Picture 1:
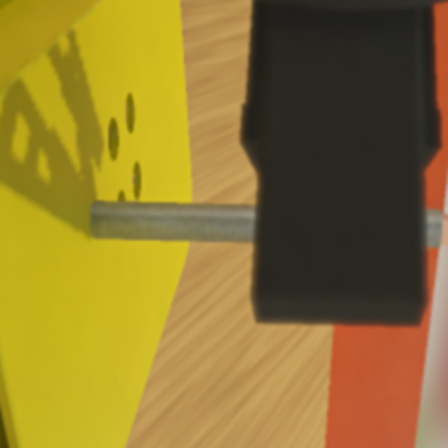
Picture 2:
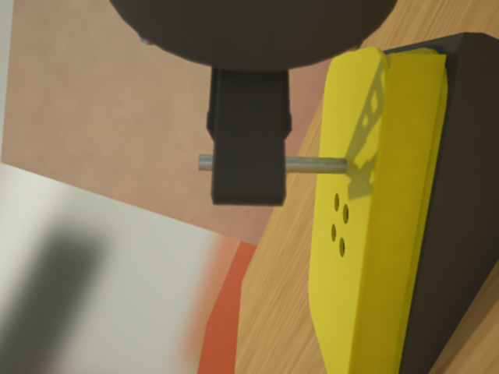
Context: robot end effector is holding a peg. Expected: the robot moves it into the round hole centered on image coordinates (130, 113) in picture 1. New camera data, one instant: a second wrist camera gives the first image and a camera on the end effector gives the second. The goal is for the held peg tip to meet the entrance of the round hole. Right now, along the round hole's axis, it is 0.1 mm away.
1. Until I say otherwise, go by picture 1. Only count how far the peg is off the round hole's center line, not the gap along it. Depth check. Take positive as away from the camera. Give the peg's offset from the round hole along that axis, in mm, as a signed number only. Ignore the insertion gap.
-28.9
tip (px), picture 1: [95, 219]
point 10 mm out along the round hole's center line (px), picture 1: [177, 114]
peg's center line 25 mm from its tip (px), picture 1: [232, 223]
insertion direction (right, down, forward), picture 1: [-1.00, -0.02, -0.02]
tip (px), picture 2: [344, 166]
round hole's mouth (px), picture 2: [341, 247]
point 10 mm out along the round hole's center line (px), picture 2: [319, 246]
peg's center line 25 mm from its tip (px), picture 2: [287, 164]
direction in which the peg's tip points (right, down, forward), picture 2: [1.00, 0.02, 0.02]
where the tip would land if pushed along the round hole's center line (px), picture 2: [345, 166]
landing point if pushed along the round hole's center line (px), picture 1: [94, 219]
